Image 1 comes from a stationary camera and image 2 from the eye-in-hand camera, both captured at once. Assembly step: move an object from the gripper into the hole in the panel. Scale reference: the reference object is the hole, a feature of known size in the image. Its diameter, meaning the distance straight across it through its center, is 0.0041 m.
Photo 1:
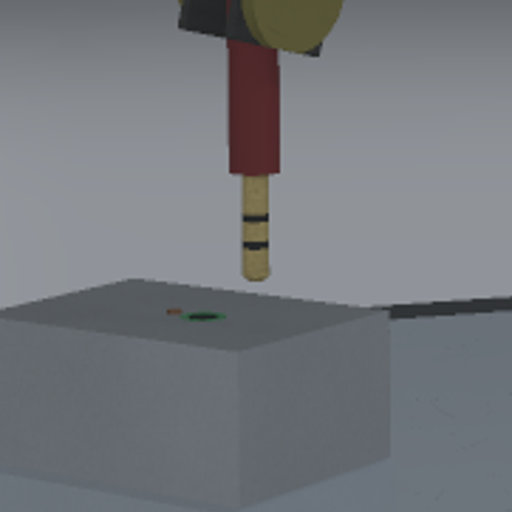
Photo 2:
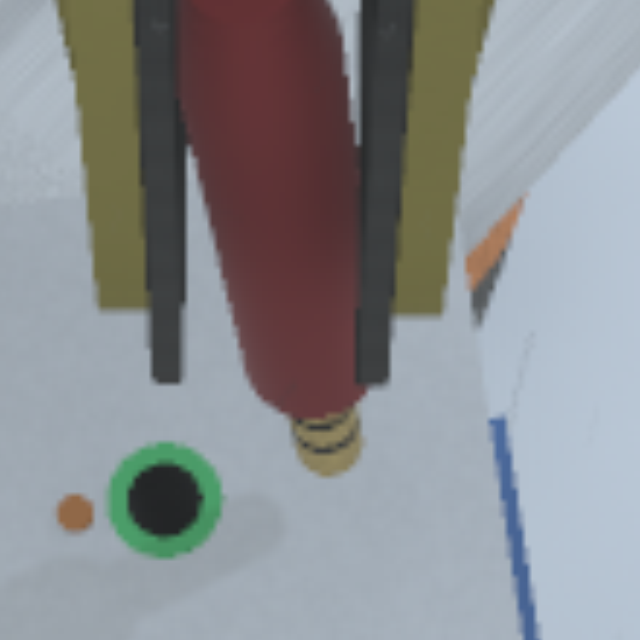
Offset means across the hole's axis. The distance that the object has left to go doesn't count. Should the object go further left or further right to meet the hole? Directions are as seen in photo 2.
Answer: left
